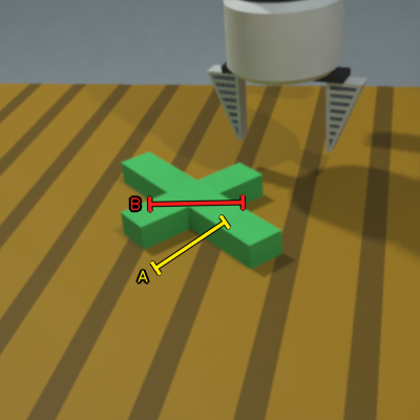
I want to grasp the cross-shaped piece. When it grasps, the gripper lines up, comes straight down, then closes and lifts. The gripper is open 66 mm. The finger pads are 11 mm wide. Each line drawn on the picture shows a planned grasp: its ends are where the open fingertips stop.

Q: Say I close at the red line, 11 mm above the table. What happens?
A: It's held firmly, and lifts cleanly.
